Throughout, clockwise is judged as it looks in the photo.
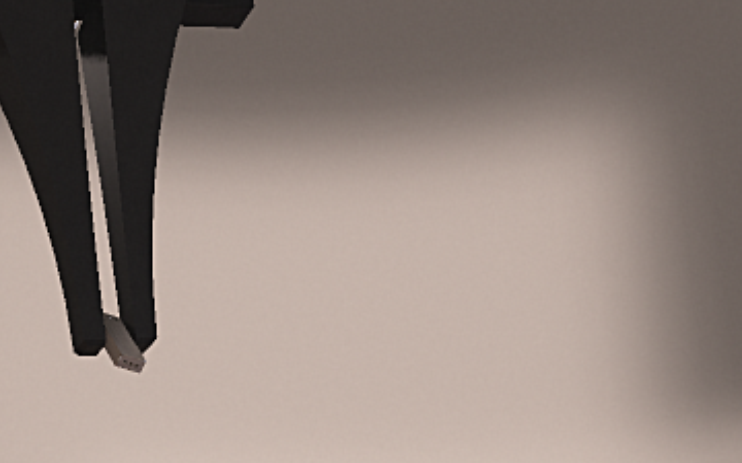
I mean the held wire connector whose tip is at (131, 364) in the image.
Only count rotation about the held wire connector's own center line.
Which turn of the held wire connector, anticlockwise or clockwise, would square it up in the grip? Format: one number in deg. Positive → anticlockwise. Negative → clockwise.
21

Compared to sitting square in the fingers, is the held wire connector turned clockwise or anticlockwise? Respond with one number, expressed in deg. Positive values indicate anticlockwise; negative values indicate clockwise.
-21
